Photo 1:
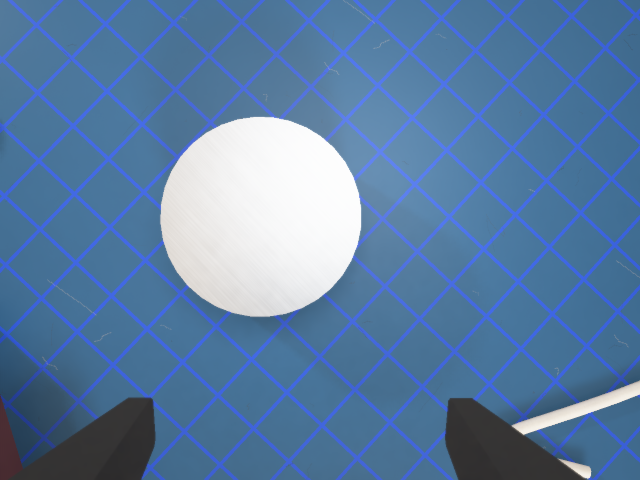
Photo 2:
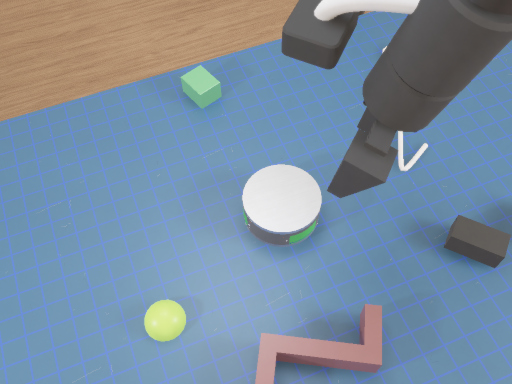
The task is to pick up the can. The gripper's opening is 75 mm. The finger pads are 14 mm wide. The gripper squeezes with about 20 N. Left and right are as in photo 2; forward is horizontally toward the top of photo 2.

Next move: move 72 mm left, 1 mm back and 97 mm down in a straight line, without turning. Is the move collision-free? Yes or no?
No
